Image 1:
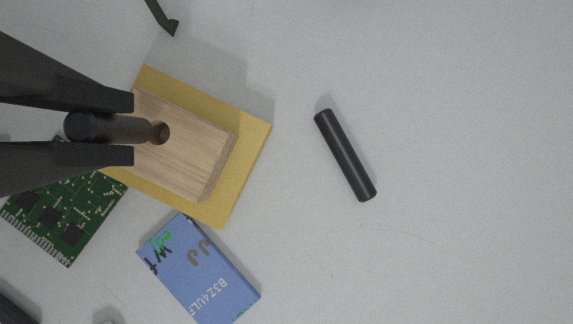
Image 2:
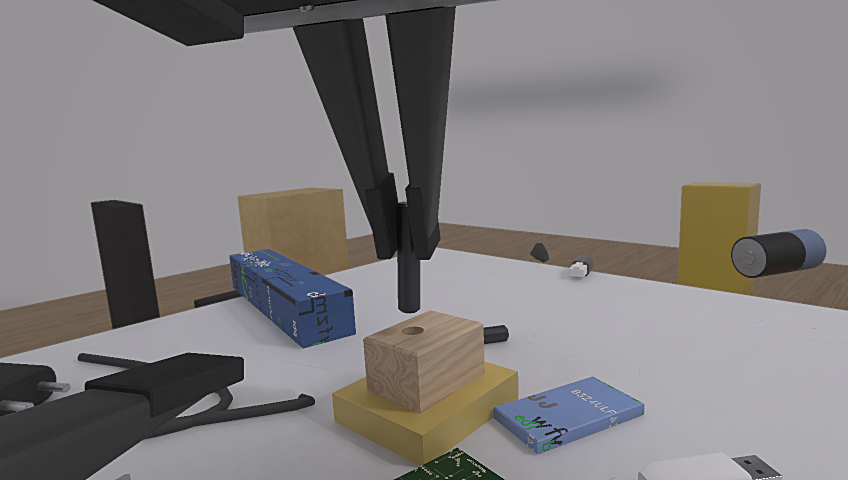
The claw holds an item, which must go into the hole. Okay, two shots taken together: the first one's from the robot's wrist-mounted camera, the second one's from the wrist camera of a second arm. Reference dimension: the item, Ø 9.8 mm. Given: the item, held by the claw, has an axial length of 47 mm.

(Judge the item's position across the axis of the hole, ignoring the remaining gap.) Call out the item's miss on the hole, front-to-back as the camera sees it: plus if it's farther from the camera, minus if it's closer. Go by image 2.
-2.7 mm

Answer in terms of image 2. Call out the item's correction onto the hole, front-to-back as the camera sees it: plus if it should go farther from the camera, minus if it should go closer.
+2.7 mm

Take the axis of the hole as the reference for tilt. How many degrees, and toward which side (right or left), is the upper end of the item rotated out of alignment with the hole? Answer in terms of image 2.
3° to the right

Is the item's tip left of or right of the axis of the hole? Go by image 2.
left

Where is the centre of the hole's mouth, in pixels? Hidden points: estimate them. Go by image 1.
(157,132)

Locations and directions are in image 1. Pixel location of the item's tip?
(141,130)

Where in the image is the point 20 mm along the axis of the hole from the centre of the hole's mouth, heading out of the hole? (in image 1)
(139,128)

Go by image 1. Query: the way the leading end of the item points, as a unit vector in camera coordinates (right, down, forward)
[0.04, -0.05, 1.00]

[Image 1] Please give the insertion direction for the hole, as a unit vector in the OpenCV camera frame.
[0.04, 0.00, 1.00]

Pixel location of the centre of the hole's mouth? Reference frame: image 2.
(412,330)

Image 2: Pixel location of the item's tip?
(409,310)

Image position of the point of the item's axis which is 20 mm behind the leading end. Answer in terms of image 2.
(408,265)

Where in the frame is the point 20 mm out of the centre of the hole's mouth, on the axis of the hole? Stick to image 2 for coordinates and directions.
(410,286)

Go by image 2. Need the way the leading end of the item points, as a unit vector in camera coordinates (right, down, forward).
[0.00, 0.98, 0.20]

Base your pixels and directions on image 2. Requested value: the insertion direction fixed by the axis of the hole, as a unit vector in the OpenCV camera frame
[0.05, 0.98, 0.19]

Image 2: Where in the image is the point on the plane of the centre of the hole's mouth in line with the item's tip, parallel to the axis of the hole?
(410,333)

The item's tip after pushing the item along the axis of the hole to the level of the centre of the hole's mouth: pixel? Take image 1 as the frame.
(150,132)

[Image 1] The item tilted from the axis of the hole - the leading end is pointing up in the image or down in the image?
up

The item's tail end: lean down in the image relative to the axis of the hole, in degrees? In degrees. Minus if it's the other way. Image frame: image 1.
3
